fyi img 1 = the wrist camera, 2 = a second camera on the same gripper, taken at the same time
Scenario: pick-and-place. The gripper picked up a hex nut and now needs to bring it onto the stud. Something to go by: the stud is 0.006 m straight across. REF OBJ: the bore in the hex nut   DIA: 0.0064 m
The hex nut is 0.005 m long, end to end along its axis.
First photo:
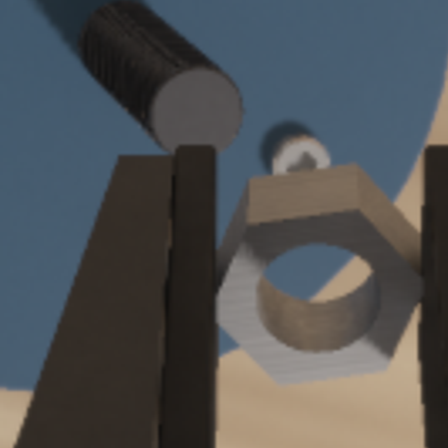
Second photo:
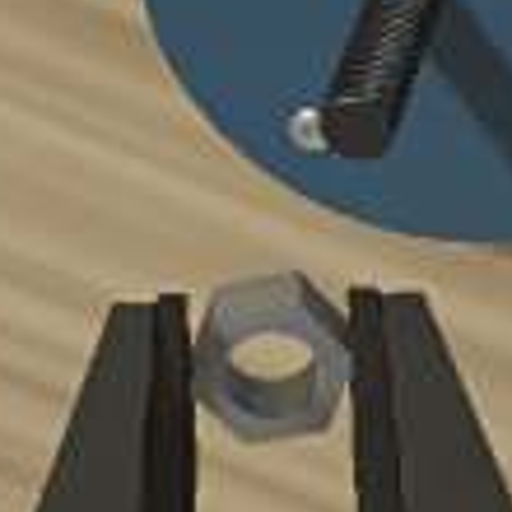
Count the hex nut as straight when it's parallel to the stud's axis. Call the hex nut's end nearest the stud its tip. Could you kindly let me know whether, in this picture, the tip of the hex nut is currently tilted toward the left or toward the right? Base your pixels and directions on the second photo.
The tip is tilted toward the left.
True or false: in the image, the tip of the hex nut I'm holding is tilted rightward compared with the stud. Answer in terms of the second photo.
False
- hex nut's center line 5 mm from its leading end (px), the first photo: (318, 298)
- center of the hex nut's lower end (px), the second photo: (270, 337)
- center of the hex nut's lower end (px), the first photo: (316, 248)
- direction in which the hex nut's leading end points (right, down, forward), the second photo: [0.00, -0.50, 0.87]
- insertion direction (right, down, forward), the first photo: [-0.27, -0.28, 0.92]
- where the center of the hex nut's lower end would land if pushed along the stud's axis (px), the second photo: (354, 118)
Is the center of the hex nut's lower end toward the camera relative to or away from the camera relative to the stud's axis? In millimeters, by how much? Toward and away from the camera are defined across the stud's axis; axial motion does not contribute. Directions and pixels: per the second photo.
toward, 1 mm
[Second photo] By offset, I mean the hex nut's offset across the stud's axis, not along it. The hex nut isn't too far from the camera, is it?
No, it isn't.
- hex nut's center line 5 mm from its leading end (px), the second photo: (272, 375)
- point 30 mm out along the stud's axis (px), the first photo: (348, 256)
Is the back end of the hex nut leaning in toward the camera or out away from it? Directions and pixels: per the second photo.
toward
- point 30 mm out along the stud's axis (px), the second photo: (250, 407)
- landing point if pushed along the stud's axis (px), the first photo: (197, 133)
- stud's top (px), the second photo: (354, 131)
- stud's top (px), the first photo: (197, 114)
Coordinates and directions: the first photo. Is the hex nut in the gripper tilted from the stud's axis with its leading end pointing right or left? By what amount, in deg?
right, 15°
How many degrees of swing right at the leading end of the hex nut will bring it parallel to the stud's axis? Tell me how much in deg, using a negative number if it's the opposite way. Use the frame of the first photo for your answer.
-15
